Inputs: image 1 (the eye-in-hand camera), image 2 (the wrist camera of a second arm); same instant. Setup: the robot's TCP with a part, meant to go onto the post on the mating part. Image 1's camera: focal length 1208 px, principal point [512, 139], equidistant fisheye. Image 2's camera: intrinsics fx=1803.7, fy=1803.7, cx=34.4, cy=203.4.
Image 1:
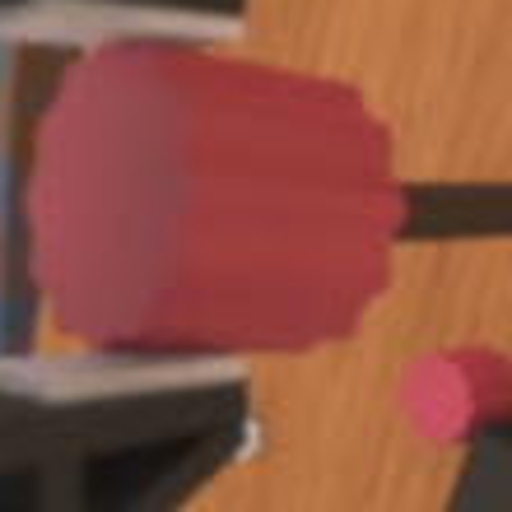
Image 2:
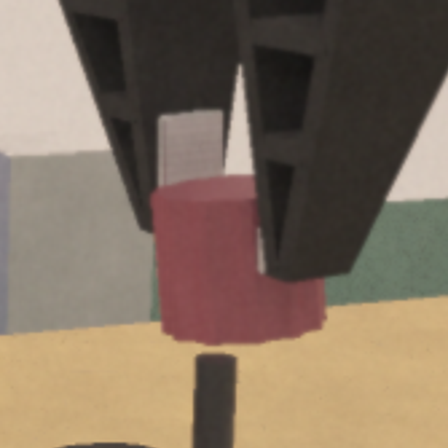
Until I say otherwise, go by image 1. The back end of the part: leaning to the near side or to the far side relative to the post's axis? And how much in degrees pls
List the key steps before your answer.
If it were straight, the part would be seen about 45° from end-on
It's seen about 50° from end-on
Its back end leans 50 - 45 = 5° to the far side, so its leading end points to the near side
Answer: far side, 5°
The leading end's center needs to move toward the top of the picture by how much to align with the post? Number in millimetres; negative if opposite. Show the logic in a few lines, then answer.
Leading end at [305, 213], post at [302, 214]
Gap along the axis ≈ 3.6 mm
Pushed straight on, it lands at [340, 213]
Its miss has a component of 0.4 px toward the top of the picture
Scale that way ≈ 13.15 px/mm
Offset = 0.4 / 13.15 = 0.0 mm
Answer: 0.0
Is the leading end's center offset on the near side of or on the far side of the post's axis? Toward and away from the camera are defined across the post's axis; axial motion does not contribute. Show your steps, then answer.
Image 1: leading end at [305, 213], post at [302, 214]
Image 2: leading end at [244, 325], post at [216, 358]
Let g be the gap along the axis, d the offset away from image 1's camera, and s the offset downward in image 1
s ≈ 0.0 mm
In image 1 it looks -0.2 mm out along the axis: 0.71 g + 0.7 d = -0.2
In image 2 it looks 4.2 mm out along the axis: 0.96 g - 0.16 d - 0.22 s = 4.2
Solving: g = 3.7 mm, d = -4.0 mm
Answer: near side
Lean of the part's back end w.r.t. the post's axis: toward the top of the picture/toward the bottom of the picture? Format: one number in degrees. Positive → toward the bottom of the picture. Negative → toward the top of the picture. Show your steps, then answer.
Leading end at [305, 213]
10 mm back along its center line: [193, 202]
If it were straight, that would be at [199, 215]
The difference has a component of 13.1 px toward the top of the picture
At about 14.93 px/mm, that's 13.1 / 14.93 = 0.9 mm
Its back end leans asin(0.9 / 10) = 5° that way, so its leading end points toward the bottom of the picture
Answer: -5
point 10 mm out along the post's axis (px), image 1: [203, 215]
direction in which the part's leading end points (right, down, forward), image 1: [0.64, 0.12, 0.76]
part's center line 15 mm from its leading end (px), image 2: [235, 206]
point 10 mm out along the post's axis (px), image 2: [219, 279]
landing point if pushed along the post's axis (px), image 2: [242, 354]
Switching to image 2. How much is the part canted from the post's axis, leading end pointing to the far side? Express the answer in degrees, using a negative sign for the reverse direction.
-2
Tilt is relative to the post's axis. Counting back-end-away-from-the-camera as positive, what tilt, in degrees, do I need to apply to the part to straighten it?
-2 degrees
